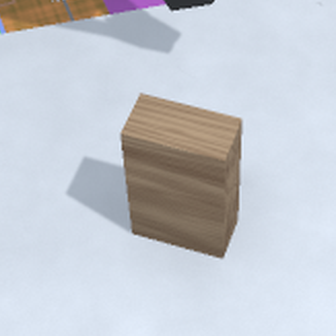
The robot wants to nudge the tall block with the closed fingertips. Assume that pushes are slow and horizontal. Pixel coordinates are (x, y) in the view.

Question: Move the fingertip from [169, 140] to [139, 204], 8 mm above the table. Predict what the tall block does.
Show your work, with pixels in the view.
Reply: In the view, it goes mostly down.
The center of mass is at [183, 180]. Projected to the push's height, it's at [184, 215].
The push's line passes left of the center of mass.
Pushing down, left of the center of mass, turns it counterclockwise.
Answer: It slides, and turns counterclockwise by about 40° (seen from above).
